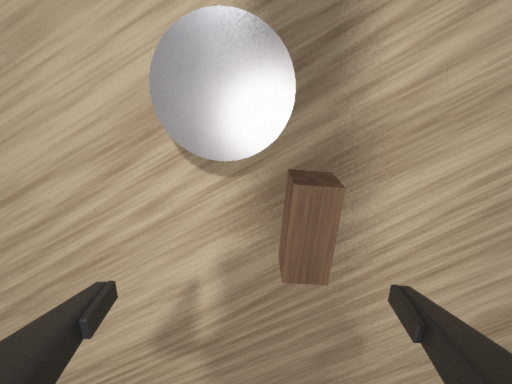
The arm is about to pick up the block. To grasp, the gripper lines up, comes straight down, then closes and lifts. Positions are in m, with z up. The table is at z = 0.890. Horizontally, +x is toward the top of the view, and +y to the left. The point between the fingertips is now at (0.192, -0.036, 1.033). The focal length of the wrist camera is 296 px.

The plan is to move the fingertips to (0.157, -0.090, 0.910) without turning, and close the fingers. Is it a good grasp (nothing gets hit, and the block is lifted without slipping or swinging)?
Yes.
